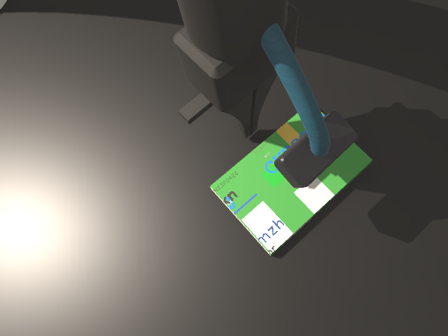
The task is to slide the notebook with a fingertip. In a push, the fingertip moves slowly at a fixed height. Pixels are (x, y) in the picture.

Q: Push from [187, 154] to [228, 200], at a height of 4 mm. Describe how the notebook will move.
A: It slides, and turns counterclockwise by about 10° (seen from above).
